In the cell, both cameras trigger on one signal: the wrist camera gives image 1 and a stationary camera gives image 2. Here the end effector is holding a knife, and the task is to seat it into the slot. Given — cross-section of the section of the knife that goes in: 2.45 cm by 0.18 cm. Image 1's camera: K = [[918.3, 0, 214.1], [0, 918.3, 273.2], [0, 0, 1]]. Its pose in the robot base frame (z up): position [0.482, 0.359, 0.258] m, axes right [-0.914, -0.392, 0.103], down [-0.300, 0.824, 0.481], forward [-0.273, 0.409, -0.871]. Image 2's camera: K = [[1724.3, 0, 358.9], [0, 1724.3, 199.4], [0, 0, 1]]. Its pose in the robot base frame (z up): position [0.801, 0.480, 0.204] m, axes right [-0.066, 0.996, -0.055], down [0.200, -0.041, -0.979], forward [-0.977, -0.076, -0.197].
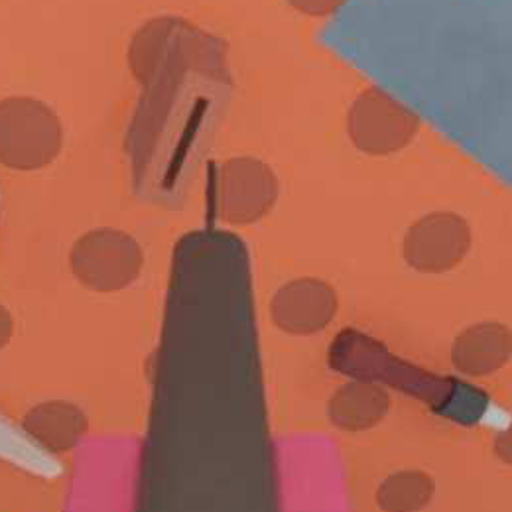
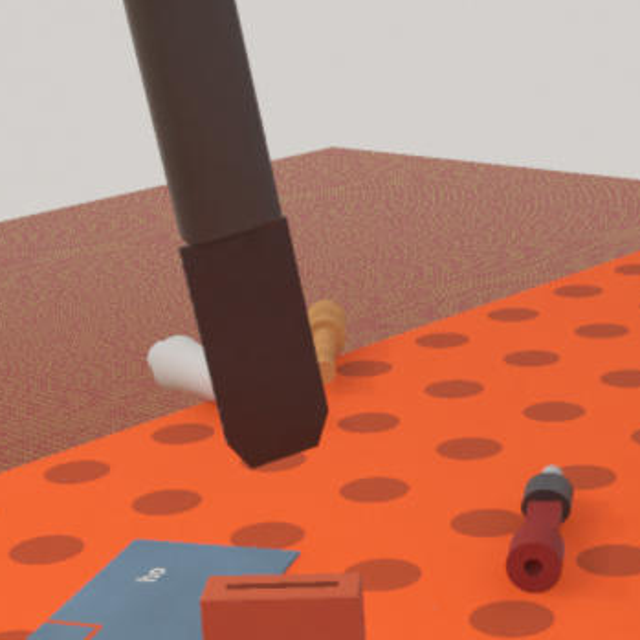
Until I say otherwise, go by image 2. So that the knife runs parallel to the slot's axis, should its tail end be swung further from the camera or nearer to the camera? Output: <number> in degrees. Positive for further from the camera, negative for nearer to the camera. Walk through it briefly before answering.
If it were straight, the knife would be seen about 70° from end-on
It's seen about 62° from end-on
Its tail end leans 70 - 62 = 8° nearer to the camera, so its leading end points further from the camera
=> 8

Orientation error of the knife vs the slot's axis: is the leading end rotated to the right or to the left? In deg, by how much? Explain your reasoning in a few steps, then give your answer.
Leading end at (284, 457)
50 mm back along its center line: (238, 257)
If it were straight, that would be at (270, 242)
The difference has a component of 32.5 px to the left
At about 4.56 px/mm, that's 32.5 / 4.56 = 7.1 mm
Its tail end leans asin(7.1 / 50) = 8° that way, so its leading end points to the right
=> Right, 8°

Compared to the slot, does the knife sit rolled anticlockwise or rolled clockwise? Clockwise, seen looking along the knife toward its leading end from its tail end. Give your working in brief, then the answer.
Across its leading end, its midline runs from (251, 468) to (317, 445)
Matched to the slot, that would run from (249, 462) to (319, 452)
So it's rolled about 23° anticlockwise
=> Anticlockwise

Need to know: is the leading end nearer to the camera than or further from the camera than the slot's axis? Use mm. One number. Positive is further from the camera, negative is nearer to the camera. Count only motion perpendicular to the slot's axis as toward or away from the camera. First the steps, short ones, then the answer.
Image 2: leading end at (284, 457), slot at (281, 585)
Image 1: leading end at (211, 205), slot at (184, 144)
Let g be the gap along the axis, d the offset away from image 2's camera, and s the offset to the right in image 2
s ≈ 2.6 mm
In image 2 it looks 28.4 mm out along the axis: 0.92 g + 0.4 d = 28.4
In image 1 it looks 3.3 mm across the axis (right is positive): 0.9 d - 0.43 s = 3.3
Solving: g = 28.7 mm, d = 4.9 mm
=> 4.9
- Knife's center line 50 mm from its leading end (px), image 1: (210, 278)
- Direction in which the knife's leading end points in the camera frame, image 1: [0.00, -0.32, 0.95]
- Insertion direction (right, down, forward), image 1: [-0.10, -0.48, 0.87]
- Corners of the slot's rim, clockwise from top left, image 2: (226, 583), (338, 581), (337, 586), (224, 589)
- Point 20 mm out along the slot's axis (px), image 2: (276, 502)
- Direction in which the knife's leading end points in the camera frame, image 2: [0.19, 0.92, 0.34]
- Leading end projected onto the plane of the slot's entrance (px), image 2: (292, 575)
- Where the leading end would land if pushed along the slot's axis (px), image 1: (200, 158)

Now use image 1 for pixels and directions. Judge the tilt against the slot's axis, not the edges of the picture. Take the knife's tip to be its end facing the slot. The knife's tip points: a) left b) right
b

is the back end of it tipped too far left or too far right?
left

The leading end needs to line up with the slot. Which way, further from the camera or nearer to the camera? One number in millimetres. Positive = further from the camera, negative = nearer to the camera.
-4.5
